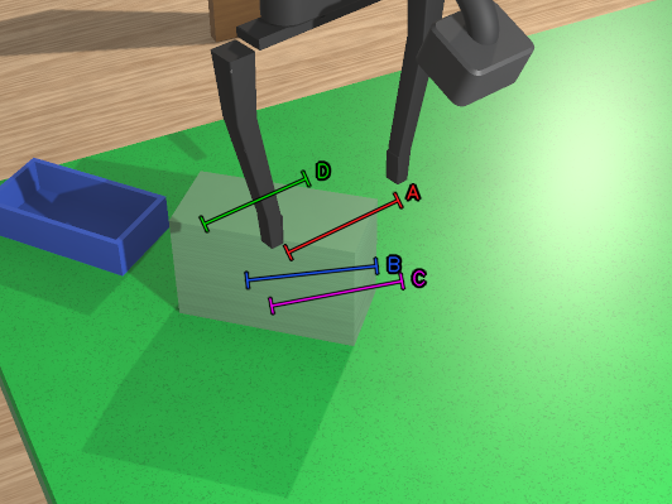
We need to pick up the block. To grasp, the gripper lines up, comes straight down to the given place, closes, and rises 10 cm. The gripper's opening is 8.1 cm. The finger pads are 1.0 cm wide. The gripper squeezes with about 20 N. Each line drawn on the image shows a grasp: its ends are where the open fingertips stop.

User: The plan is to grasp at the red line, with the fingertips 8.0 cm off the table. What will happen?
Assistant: The fingers miss it, and close on air.
